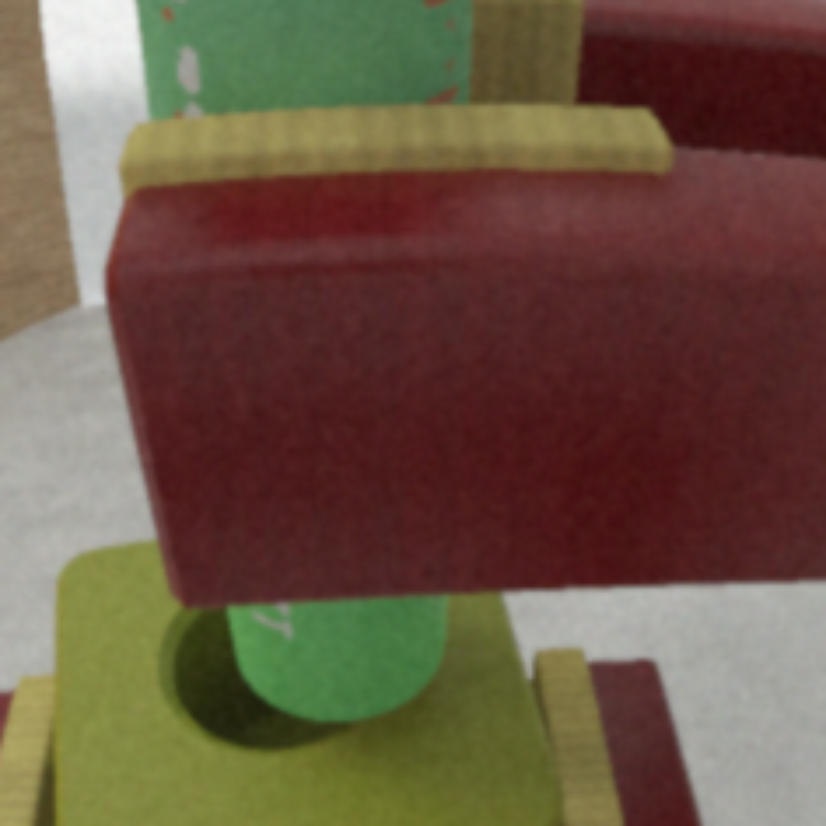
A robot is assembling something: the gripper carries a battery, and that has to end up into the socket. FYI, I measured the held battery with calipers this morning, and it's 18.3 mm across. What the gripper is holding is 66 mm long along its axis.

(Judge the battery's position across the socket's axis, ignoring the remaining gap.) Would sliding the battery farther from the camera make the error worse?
No

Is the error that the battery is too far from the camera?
No

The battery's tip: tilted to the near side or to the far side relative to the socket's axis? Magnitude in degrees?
Near side, 1 degree

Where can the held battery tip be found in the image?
(340,638)

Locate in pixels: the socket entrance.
(275,653)

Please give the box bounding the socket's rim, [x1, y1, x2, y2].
[170, 573, 382, 742]

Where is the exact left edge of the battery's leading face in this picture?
(236,649)

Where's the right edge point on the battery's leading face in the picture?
(444,627)

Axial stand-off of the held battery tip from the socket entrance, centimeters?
0.4 cm

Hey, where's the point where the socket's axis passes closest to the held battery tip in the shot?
(272,628)

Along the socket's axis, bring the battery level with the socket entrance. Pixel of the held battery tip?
(341,662)

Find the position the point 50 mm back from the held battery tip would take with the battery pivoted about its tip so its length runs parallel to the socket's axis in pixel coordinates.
(317,90)
